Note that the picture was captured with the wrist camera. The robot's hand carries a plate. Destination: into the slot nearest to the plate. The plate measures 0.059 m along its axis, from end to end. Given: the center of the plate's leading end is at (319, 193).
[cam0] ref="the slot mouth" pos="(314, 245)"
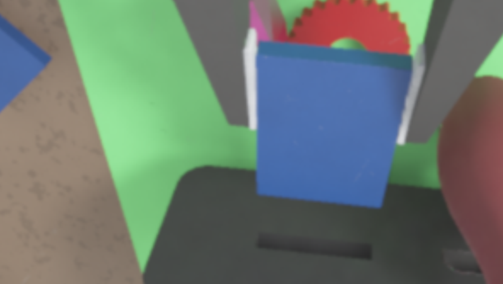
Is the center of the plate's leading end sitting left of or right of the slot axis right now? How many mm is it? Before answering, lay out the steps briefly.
Leading end at (319, 193), slot at (314, 245)
Gap along the axis ≈ 26.2 mm
Pushed straight in, it lands at (314, 246)
Its miss has a component of 0.0 px left
Scale that way ≈ 2.77 px/mm
Offset = 0.0 / 2.77 = 0.0 mm
Answer: 0.0 mm

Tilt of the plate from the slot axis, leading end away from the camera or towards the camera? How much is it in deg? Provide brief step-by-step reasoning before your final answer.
Leading end at (319, 193)
50 mm back along its center line: (331, 81)
If it were straight, that would be at (331, 64)
The difference has a component of 15.1 px towards the camera
At about 1.88 px/mm, that's 15.1 / 1.88 = 8.0 mm
Its rear end leans asin(8.0 / 50) = 9° that way, so its leading end points away from the camera
Answer: away, 9 deg

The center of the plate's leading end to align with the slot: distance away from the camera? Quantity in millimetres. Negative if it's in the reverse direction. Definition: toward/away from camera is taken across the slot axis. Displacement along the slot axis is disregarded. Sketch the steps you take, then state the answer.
Leading end at (319, 193), slot at (314, 245)
Gap along the axis ≈ 26.2 mm
Pushed straight in, it lands at (314, 246)
Its miss has a component of 0.4 px towards the camera
Scale that way ≈ 2.08 px/mm
Offset = 0.4 / 2.08 = 0.2 mm
Answer: 0.2
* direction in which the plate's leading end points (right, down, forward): [-0.03, 0.68, 0.73]
